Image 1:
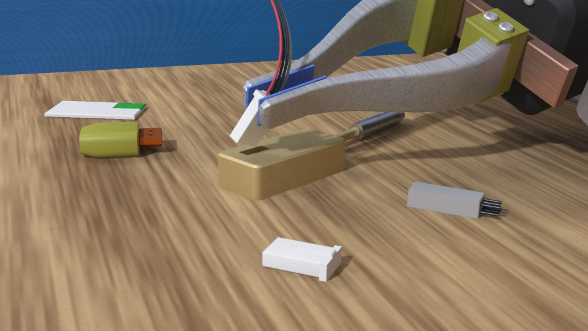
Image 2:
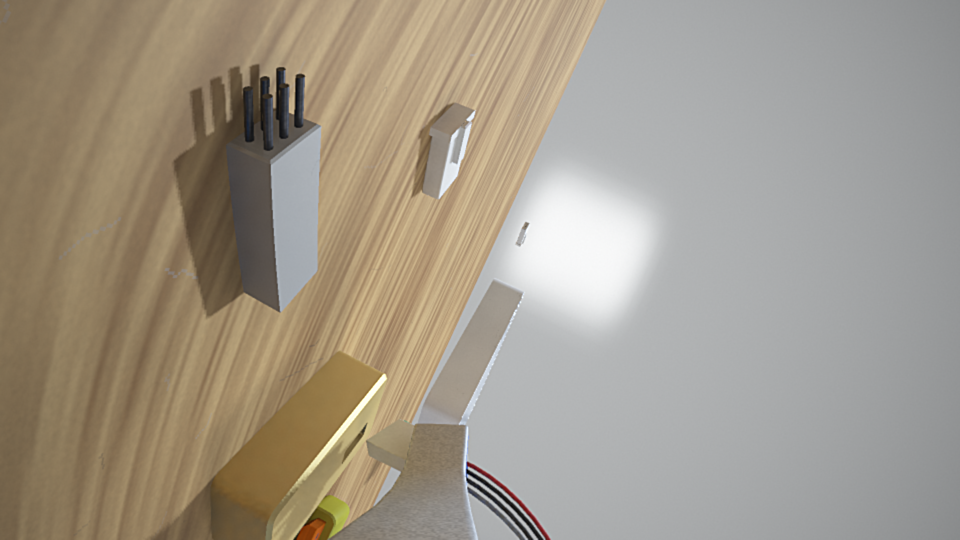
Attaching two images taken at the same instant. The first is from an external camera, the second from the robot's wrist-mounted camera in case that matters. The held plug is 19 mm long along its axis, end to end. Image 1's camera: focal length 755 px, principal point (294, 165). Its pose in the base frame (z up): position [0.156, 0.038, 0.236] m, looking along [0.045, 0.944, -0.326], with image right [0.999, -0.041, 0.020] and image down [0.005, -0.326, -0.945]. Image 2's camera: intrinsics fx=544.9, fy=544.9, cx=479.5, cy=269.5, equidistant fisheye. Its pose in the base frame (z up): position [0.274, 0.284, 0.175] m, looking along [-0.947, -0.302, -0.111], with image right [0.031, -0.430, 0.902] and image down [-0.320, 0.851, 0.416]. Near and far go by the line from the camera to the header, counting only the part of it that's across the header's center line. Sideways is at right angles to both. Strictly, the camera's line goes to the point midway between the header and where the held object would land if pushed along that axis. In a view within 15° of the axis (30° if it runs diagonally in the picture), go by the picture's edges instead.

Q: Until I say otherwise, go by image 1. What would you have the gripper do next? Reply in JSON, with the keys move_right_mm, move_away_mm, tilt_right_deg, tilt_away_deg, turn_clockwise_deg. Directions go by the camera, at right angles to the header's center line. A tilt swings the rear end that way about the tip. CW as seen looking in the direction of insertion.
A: {"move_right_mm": 4.1, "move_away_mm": 4.0, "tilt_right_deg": -31, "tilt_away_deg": 4, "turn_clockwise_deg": 1}
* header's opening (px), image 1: (254, 150)
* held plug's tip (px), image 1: (242, 141)
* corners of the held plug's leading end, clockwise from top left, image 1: (228, 135), (249, 139), (256, 147), (236, 143)
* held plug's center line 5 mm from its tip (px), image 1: (250, 129)
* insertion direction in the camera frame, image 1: [-0.02, 0.95, 0.33]
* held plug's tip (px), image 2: (383, 436)
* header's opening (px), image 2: (354, 442)
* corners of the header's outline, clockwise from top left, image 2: (368, 421), (363, 434), (341, 465), (345, 451)
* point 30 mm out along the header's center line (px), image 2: (478, 504)
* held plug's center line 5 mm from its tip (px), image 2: (399, 444)
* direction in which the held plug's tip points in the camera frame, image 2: [-0.81, -0.15, 0.57]
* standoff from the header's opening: 4.5 mm
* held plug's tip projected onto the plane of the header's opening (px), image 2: (366, 427)
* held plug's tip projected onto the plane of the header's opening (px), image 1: (242, 153)
